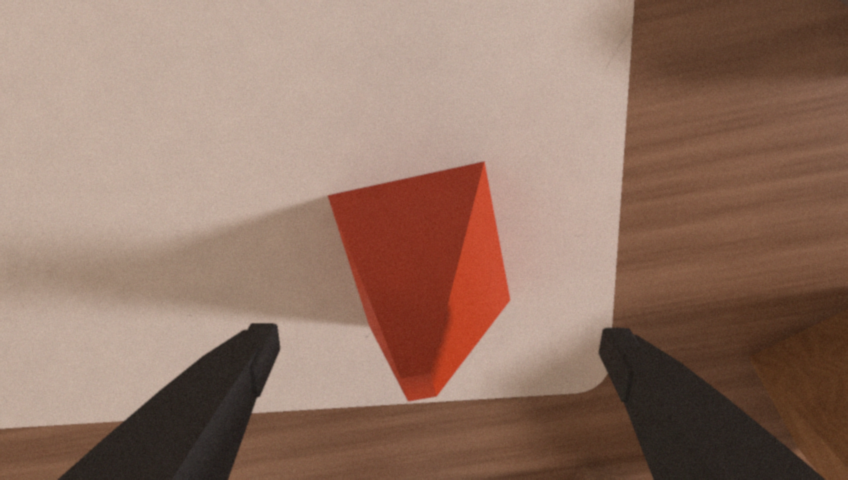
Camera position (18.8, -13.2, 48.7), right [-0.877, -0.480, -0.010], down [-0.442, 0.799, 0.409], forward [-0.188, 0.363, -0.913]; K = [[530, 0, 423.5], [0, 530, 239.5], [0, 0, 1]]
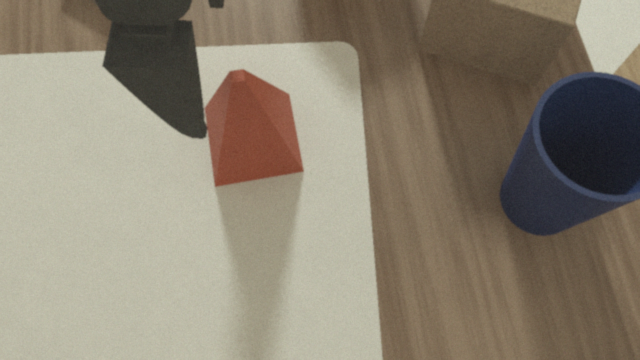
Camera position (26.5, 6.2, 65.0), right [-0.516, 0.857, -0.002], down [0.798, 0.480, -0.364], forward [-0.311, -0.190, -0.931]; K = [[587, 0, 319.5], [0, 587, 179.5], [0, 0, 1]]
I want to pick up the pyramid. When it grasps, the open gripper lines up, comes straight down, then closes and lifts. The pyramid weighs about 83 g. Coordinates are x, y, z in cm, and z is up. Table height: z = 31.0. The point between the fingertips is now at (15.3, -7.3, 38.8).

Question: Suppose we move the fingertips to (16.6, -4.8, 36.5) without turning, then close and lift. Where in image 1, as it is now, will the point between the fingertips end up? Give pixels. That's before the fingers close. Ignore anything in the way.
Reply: (349, 336)

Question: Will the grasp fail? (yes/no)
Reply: no

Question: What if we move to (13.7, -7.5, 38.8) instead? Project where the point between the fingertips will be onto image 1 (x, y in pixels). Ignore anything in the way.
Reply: (503, 362)

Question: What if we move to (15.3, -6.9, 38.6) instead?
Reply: (429, 348)

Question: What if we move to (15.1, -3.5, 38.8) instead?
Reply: (370, 454)

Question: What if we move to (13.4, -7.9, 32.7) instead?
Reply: (493, 242)

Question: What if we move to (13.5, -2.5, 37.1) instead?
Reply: (410, 450)

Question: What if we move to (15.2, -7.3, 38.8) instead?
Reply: (441, 339)

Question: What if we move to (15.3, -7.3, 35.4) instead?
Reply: (437, 268)

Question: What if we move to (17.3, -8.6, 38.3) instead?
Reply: (386, 241)
